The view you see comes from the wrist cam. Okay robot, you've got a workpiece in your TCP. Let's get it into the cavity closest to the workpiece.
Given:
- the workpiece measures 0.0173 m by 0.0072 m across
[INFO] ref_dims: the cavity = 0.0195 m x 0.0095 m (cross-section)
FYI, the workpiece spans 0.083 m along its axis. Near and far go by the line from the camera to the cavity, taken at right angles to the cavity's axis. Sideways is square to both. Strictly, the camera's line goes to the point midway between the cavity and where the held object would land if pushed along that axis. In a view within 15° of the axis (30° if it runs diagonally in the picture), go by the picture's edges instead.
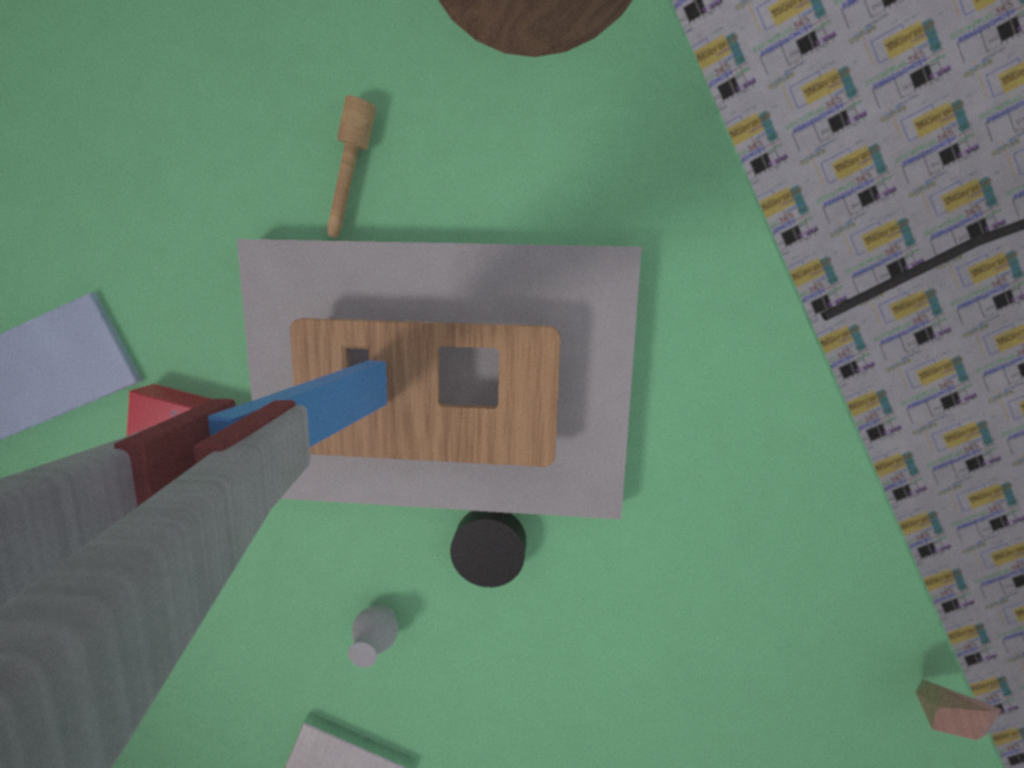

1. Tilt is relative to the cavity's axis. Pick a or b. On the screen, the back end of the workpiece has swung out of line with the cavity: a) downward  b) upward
b
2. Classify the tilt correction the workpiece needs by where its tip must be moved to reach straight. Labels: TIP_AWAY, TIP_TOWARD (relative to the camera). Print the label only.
TIP_AWAY
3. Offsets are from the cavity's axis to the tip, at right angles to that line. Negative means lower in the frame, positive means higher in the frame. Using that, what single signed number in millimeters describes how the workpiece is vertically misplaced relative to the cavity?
-7.2 mm
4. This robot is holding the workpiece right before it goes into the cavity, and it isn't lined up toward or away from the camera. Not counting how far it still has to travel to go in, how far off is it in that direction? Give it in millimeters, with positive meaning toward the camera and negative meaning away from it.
+6.0 mm
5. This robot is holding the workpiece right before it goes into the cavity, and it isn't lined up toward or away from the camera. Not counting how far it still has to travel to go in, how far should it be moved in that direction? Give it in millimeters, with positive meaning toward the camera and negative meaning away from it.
-6.0 mm
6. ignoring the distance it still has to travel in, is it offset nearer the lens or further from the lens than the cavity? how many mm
nearer the lens, 6.0 mm
